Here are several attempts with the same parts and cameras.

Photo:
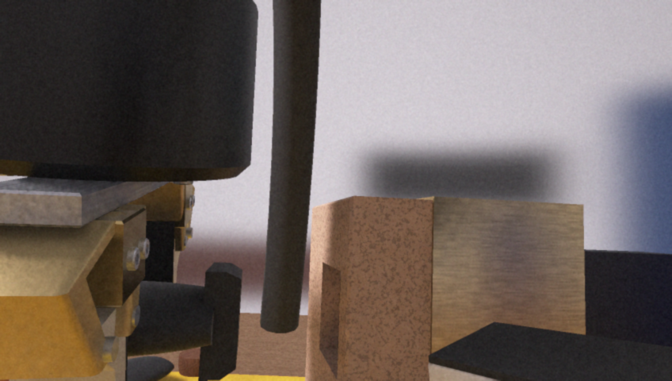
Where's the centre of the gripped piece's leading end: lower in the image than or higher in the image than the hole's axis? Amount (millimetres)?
0.0 mm
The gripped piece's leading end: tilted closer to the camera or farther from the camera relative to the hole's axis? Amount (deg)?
0.1° farther
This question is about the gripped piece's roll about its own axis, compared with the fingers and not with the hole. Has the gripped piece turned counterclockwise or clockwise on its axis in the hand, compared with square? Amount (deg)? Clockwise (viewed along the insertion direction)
11.5° counterclockwise
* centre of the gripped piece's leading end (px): [239, 314]
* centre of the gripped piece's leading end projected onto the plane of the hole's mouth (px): [329, 314]
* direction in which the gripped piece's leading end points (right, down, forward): [0.98, 0.06, 0.20]
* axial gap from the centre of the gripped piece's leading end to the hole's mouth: 28.8 mm

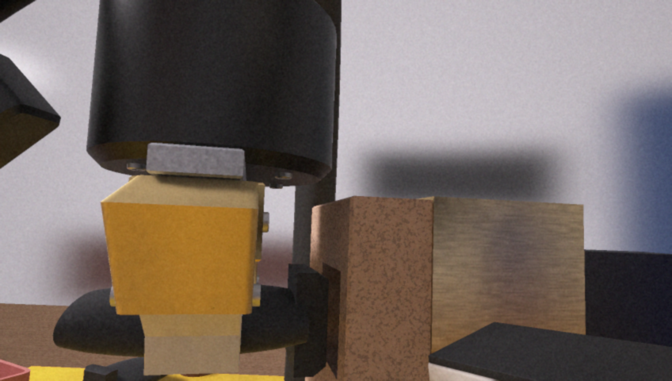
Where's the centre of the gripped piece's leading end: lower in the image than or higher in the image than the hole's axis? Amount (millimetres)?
0.1 mm higher
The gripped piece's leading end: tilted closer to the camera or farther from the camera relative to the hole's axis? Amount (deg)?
0.3° closer
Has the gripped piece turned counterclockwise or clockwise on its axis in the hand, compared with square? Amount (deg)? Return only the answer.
0.0°
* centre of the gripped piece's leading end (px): [320, 313]
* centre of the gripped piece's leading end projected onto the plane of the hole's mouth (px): [329, 313]
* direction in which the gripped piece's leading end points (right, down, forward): [0.98, 0.05, 0.19]
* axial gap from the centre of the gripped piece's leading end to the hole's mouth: 2.8 mm

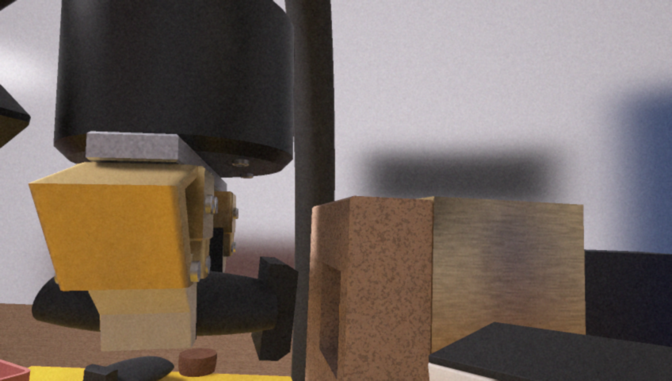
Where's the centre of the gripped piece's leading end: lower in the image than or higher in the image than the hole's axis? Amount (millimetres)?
3.2 mm higher
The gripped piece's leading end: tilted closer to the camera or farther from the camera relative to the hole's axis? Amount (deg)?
5.0° farther
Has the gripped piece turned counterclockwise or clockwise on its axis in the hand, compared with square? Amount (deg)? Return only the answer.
0.3° counterclockwise
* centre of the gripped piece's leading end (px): [287, 304]
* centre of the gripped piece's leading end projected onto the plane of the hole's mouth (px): [323, 304]
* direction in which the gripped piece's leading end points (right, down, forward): [0.96, 0.12, 0.26]
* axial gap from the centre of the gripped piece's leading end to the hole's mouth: 12.6 mm

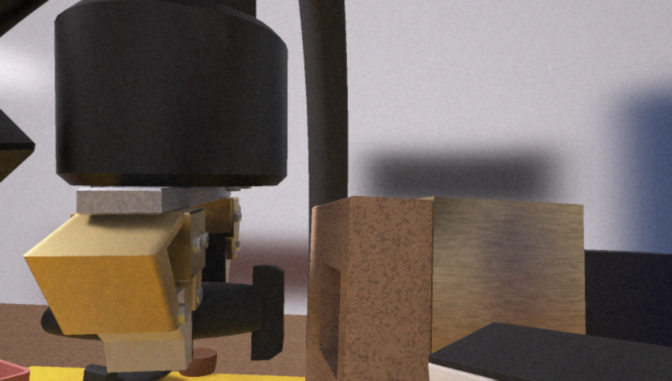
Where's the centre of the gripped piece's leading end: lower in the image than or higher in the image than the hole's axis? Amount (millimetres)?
2.4 mm higher
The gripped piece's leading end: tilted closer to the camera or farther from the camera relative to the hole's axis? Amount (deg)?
6.2° closer
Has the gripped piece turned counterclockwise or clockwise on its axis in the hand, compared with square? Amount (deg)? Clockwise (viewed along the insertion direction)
10.7° counterclockwise
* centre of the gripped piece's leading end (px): [283, 306]
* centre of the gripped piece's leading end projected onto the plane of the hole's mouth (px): [320, 306]
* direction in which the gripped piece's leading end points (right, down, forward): [1.00, 0.00, 0.10]
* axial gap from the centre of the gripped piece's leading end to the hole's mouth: 13.6 mm

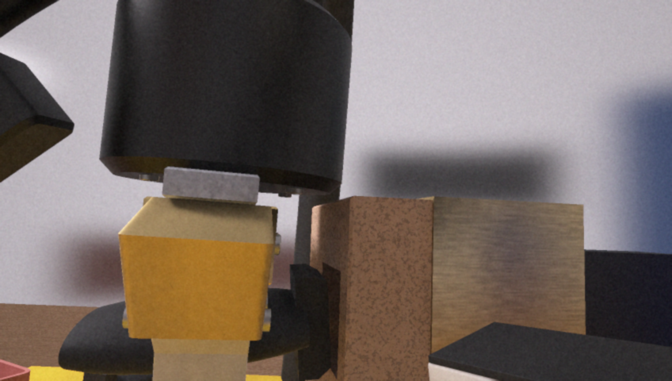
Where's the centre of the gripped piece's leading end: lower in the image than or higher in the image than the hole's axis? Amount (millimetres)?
0.0 mm
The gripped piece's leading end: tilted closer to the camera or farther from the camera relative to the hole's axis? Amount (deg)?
3.4° closer
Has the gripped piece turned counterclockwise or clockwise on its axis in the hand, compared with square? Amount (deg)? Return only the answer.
0.4° clockwise
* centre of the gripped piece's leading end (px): [323, 313]
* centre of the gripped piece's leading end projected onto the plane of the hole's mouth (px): [329, 313]
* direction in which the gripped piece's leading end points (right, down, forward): [0.99, -0.04, 0.16]
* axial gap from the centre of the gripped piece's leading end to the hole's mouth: 1.8 mm

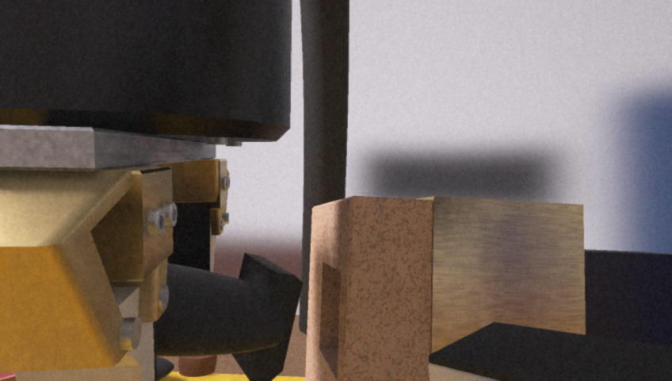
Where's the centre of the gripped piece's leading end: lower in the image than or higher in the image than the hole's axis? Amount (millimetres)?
0.3 mm higher
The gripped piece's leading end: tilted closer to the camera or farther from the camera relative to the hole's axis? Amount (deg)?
19.8° farther
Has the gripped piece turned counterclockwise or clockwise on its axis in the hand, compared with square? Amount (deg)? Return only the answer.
8.1° counterclockwise
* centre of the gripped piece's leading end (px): [277, 313]
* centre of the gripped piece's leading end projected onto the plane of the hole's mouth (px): [331, 312]
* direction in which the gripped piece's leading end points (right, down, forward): [0.85, 0.23, 0.48]
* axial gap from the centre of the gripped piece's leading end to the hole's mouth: 17.4 mm
